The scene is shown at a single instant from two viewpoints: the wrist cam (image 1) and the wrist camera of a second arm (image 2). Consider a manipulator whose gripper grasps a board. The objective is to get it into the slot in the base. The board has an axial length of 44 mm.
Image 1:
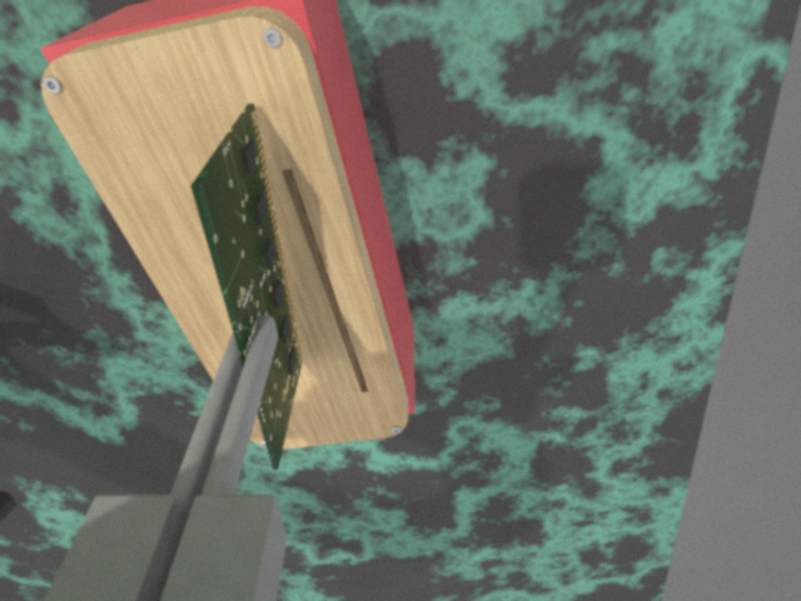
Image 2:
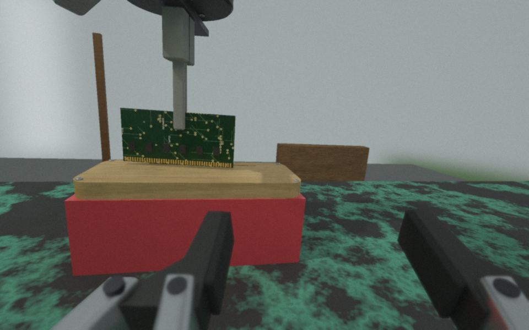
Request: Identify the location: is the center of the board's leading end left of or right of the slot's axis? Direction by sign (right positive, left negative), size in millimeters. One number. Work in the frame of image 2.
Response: -21.7
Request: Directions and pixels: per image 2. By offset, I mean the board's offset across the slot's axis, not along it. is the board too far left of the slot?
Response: yes
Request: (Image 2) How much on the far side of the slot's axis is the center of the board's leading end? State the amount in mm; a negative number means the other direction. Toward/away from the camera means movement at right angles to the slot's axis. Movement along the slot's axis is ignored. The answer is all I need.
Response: -8.8
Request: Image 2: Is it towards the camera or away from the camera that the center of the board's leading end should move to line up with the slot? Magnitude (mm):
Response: away, 8.8 mm
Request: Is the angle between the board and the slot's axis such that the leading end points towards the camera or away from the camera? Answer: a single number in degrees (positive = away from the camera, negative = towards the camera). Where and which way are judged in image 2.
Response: +1
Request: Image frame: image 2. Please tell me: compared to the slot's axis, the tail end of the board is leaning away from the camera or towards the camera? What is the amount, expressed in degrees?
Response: towards, 1°
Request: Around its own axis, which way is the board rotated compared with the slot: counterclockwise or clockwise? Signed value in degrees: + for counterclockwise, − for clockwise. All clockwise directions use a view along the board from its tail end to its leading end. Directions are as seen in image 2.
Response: -10
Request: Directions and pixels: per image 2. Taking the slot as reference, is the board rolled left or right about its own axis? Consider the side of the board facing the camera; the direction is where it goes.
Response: left
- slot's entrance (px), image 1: (332, 299)
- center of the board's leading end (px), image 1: (280, 256)
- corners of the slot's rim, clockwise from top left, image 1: (282, 174), (292, 172), (368, 389), (360, 390)
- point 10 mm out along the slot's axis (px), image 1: (328, 319)
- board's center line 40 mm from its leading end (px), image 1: (248, 349)
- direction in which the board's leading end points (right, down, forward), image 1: [0.02, -0.64, 0.77]
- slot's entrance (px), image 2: (204, 164)
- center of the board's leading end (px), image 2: (178, 164)
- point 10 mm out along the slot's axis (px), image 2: (204, 153)
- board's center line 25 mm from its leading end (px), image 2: (178, 135)
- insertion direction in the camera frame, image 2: [-0.06, 0.97, 0.22]
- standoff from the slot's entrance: 2.4 mm
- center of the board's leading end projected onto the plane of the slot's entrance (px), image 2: (178, 167)
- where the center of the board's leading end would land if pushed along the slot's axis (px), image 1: (281, 252)
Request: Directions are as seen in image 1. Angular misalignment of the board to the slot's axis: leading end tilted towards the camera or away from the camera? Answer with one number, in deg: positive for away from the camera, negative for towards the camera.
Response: 0
